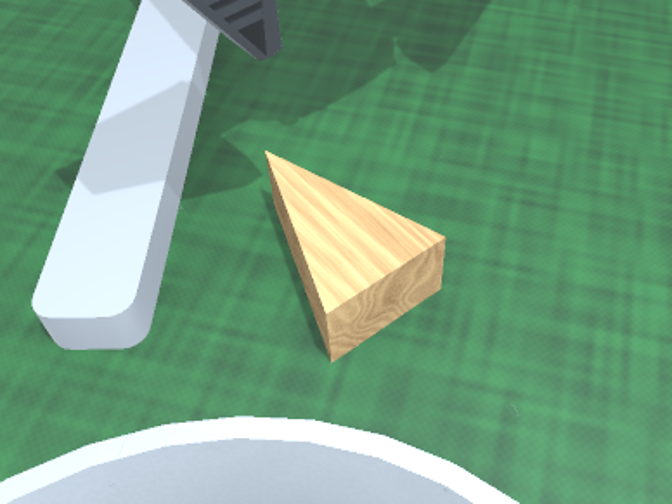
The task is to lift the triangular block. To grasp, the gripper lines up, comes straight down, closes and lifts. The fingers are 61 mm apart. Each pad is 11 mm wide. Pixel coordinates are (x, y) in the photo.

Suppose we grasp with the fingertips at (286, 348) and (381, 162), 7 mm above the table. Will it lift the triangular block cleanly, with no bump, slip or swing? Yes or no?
Yes
